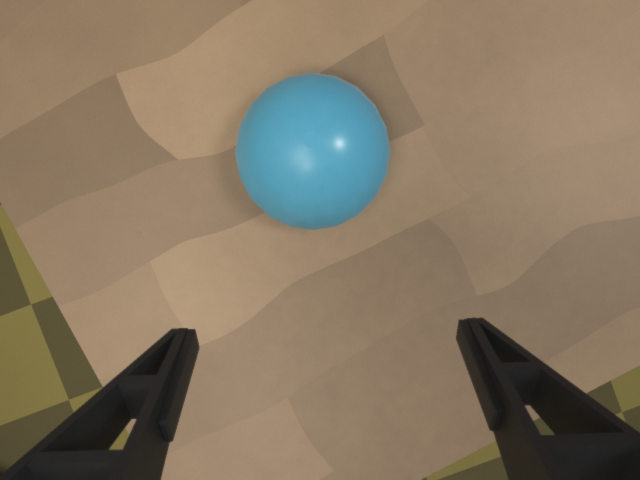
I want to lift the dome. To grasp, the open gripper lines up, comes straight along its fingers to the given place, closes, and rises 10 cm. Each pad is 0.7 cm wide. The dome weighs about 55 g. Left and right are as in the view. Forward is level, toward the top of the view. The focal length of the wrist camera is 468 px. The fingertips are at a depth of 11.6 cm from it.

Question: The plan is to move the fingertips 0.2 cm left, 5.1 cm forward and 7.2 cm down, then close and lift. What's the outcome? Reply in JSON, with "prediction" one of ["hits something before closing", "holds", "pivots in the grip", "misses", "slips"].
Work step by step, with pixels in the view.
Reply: Open fingertips: (240, 166) and (401, 160)
Their height above the table: 3.0 cm
Way in: clear.
The fingers overlap it by 0.4 cm from their tips.
They meet a corner or a slope.
That's too steep for friction to hold.
Answer: {"prediction": "slips"}
